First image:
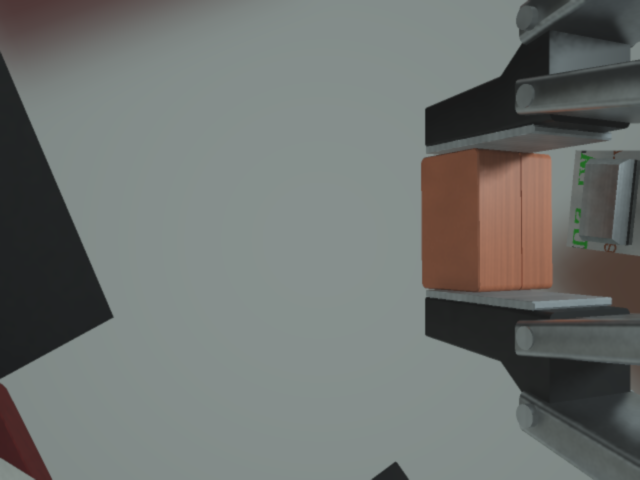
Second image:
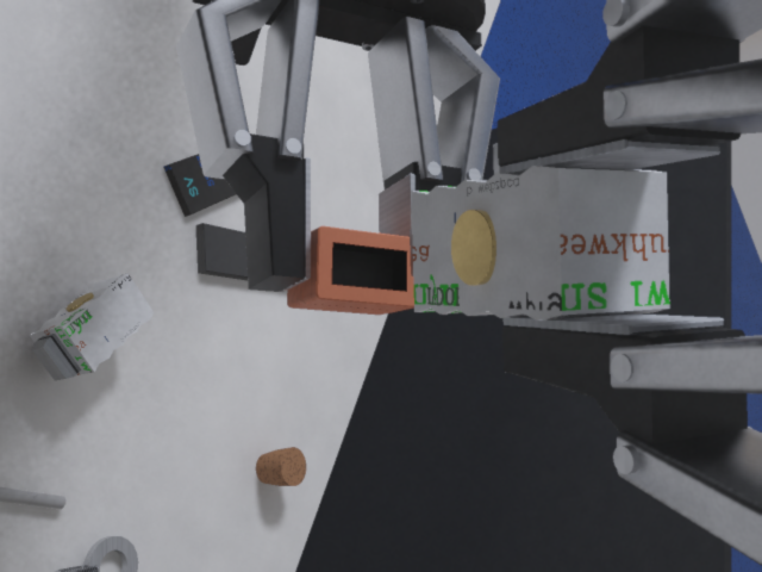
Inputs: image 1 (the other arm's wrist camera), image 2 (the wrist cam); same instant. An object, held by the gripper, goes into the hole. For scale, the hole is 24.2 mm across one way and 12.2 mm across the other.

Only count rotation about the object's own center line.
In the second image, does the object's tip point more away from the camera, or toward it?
away
